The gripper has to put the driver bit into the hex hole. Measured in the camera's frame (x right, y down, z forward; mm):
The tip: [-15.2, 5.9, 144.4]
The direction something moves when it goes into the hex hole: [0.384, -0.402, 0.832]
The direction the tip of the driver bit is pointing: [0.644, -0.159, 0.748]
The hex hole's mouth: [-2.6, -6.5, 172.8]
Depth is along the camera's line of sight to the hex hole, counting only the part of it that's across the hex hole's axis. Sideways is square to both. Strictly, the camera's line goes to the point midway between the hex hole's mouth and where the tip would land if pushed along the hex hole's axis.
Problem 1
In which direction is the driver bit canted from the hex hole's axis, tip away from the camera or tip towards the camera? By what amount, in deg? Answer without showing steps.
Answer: 5° towards
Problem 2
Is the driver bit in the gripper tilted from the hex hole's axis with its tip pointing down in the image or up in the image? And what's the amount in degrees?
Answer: 21° down
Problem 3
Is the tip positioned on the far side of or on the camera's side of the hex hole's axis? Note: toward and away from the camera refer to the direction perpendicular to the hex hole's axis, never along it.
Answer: Camera's side
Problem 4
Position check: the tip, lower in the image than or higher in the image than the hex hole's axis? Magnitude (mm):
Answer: 0.6 mm higher
